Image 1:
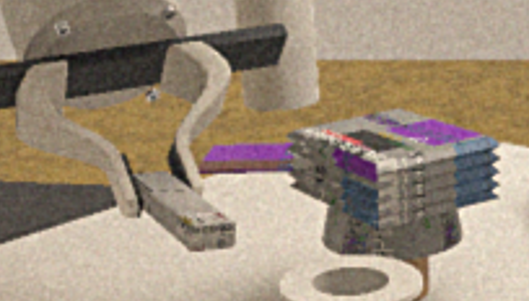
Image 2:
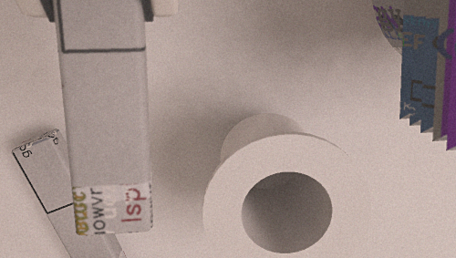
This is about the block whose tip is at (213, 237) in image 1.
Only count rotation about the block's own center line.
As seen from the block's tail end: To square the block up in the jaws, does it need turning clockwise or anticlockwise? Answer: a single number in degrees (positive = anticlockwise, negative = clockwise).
-6

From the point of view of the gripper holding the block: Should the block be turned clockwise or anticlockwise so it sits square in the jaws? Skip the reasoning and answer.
clockwise

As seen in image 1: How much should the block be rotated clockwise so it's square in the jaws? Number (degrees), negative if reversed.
-6
